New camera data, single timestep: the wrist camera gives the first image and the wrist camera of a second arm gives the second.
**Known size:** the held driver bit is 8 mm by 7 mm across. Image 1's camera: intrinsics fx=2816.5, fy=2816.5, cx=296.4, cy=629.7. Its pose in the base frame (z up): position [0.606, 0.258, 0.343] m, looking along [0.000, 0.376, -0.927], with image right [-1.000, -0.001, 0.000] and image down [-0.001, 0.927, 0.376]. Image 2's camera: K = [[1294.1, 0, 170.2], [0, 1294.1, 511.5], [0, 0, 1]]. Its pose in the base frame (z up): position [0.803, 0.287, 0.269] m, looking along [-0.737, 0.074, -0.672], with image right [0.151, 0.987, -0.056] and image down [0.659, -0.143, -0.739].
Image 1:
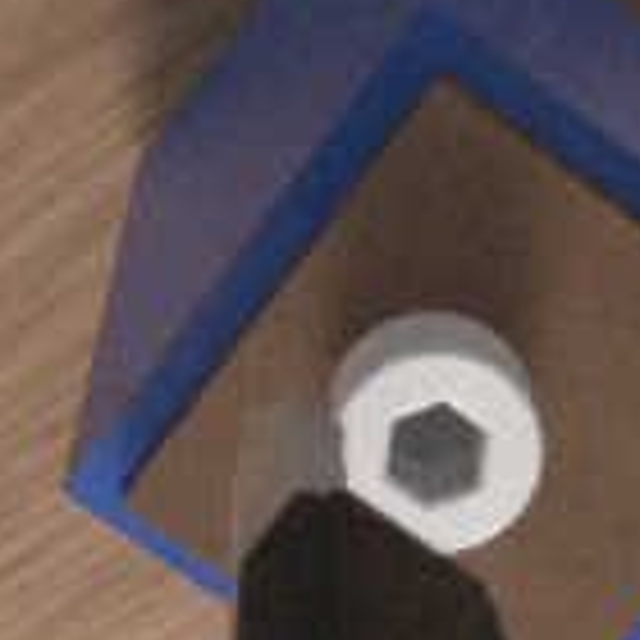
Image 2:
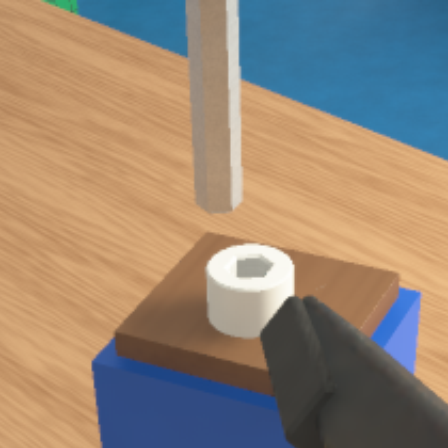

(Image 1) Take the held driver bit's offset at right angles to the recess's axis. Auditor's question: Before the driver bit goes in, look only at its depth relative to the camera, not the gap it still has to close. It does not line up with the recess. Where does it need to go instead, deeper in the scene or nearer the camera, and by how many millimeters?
Deeper in the scene, 8 mm

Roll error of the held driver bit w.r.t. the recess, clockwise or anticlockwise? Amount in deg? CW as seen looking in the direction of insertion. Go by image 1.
0°
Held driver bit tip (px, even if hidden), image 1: [290, 445]
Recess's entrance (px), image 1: [436, 453]
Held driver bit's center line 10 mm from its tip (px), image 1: [290, 493]
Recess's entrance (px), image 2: [249, 265]
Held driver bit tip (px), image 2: [218, 204]
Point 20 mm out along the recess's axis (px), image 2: [247, 168]
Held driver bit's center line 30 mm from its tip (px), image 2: [212, 31]
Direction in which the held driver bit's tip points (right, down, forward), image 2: [0.06, 0.74, 0.67]
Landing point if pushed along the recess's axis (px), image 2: [222, 302]
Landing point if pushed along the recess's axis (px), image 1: [291, 362]
